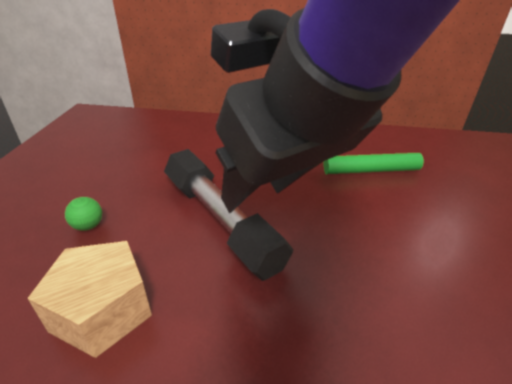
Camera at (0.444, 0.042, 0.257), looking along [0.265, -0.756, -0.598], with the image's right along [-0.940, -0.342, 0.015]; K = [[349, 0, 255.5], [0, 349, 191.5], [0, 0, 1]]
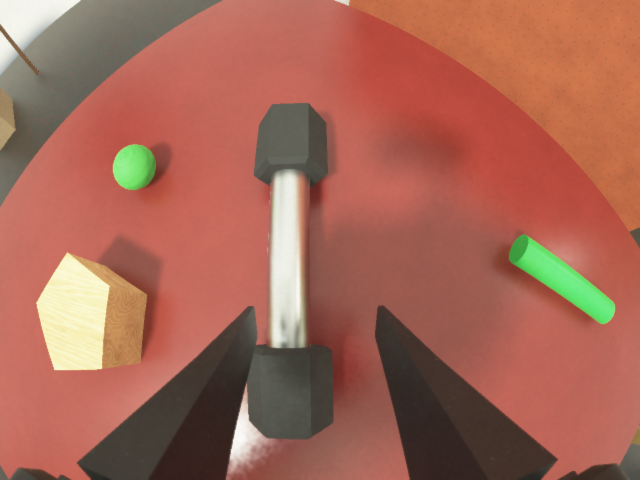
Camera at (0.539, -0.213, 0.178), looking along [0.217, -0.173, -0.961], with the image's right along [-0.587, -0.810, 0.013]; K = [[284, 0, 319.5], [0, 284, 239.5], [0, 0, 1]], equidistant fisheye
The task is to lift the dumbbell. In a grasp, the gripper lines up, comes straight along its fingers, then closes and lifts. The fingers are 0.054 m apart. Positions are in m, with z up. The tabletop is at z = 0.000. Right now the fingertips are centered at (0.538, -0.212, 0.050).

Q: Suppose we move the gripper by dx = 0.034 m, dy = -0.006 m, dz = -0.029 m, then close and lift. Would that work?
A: Yes

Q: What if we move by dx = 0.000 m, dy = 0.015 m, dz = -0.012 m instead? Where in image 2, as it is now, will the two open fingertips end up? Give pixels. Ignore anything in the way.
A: (236, 337) and (346, 339)

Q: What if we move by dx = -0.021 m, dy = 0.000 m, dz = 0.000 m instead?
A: (283, 360) and (403, 356)

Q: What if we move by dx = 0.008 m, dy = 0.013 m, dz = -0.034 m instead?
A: (242, 321) and (337, 323)

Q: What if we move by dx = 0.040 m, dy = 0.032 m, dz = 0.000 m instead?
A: (163, 286) and (268, 290)

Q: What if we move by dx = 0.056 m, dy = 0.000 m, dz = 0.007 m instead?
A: (192, 220) and (303, 218)

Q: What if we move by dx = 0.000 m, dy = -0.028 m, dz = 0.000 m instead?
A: (307, 285) and (421, 283)

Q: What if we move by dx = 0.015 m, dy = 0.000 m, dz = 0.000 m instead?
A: (238, 293) and (356, 293)

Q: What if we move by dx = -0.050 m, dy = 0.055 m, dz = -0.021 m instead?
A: (238, 446) and (338, 449)
